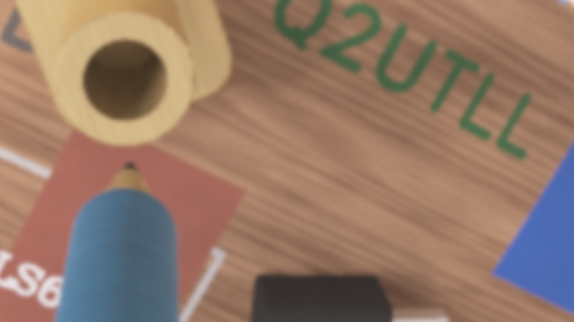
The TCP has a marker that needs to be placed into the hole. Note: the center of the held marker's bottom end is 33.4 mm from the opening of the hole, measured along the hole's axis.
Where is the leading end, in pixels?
(130, 166)
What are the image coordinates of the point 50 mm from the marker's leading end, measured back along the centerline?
(121, 269)
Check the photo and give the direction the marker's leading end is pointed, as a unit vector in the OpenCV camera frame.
[0.05, -0.26, 0.96]
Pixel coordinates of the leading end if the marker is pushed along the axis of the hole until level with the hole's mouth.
(126, 112)
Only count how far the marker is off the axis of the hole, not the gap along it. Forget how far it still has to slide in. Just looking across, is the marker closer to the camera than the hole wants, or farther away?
farther away
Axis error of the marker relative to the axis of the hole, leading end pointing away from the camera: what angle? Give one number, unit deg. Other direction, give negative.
2
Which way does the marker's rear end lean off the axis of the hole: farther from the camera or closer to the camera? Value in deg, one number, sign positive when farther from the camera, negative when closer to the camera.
-2
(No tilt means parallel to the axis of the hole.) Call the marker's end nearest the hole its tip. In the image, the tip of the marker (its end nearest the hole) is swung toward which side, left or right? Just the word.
right
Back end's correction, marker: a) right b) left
a
